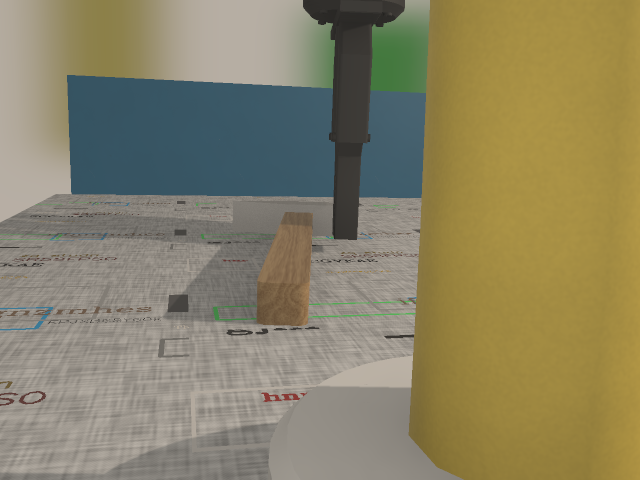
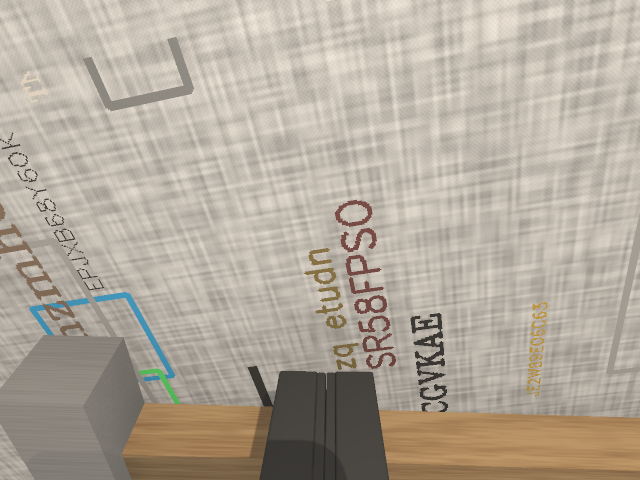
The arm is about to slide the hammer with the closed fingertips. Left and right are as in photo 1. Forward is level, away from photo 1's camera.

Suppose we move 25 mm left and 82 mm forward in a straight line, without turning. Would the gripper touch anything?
Yes.
